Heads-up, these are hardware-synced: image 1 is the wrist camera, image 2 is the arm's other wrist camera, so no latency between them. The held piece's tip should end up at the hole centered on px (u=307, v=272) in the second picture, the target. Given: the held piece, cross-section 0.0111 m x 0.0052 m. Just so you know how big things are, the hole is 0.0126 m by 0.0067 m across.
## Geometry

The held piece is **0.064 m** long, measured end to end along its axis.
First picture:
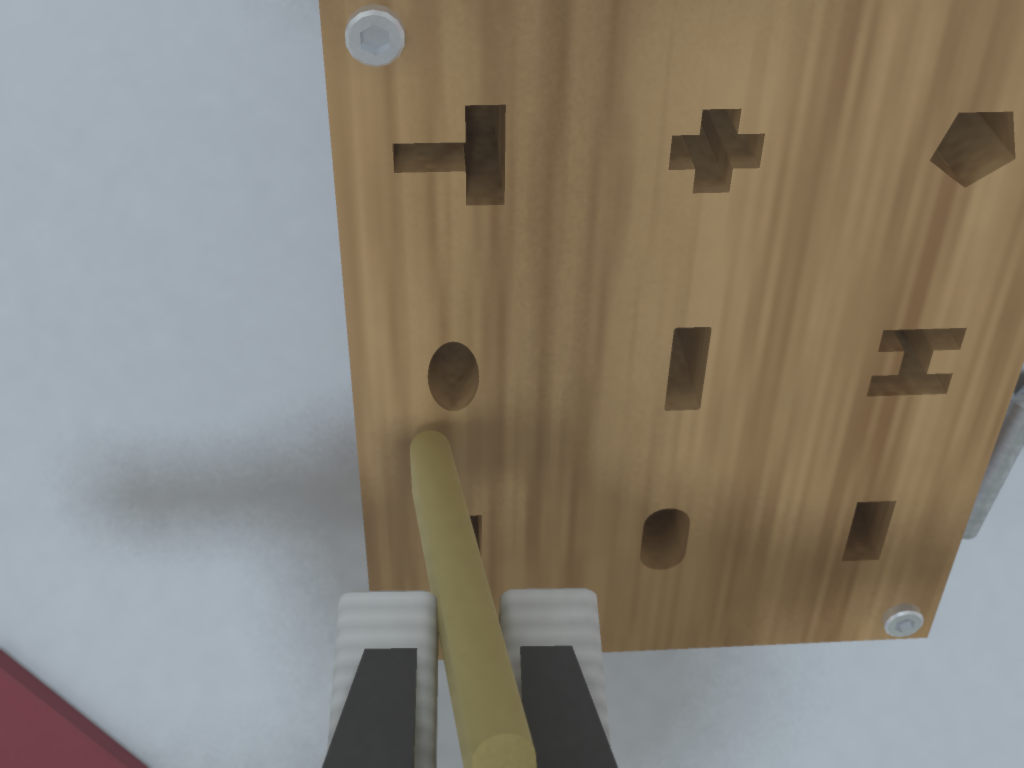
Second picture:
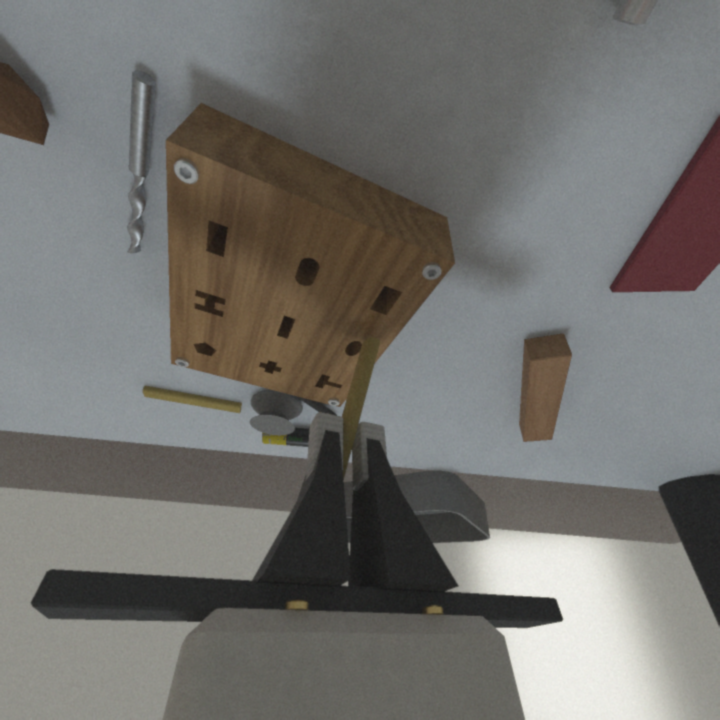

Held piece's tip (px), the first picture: (431, 469)
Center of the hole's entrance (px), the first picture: (664, 539)
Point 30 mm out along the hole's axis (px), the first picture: (704, 713)
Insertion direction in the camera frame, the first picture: [-0.07, -0.62, 0.78]
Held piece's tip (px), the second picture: (371, 342)
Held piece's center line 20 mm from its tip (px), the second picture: (358, 388)
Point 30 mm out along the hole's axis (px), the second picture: (291, 338)
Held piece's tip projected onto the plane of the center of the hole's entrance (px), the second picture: (371, 334)
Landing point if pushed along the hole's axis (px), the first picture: (430, 448)

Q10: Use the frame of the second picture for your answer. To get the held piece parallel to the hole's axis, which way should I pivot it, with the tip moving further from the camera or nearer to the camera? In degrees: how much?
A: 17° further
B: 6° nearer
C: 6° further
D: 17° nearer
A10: A

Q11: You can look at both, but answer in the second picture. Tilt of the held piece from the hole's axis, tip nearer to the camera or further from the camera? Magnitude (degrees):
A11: 17° nearer

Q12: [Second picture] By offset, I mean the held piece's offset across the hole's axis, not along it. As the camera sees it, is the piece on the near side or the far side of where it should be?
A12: the far side

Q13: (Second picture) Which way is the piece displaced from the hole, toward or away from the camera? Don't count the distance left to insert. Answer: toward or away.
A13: away

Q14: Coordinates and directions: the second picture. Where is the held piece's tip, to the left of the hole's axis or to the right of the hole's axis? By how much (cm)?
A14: 2.67 cm right

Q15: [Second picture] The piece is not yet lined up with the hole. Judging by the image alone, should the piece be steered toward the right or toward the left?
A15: Toward the left

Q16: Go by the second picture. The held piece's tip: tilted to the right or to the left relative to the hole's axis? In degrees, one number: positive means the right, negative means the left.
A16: 10

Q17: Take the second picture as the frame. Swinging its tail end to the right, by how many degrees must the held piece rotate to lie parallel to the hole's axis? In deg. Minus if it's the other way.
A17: 10

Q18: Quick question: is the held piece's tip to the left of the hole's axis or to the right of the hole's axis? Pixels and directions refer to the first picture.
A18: Left

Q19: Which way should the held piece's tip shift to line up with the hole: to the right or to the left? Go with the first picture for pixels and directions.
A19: Right
